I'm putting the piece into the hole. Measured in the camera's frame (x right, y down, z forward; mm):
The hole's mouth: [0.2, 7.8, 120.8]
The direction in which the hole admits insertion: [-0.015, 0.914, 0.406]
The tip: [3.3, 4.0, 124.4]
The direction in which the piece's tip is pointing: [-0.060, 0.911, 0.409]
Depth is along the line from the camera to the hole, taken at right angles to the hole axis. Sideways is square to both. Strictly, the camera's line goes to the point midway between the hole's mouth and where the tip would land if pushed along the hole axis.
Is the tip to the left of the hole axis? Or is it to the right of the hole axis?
right
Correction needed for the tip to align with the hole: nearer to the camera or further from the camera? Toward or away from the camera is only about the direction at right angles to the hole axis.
nearer
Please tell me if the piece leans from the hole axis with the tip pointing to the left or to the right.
left
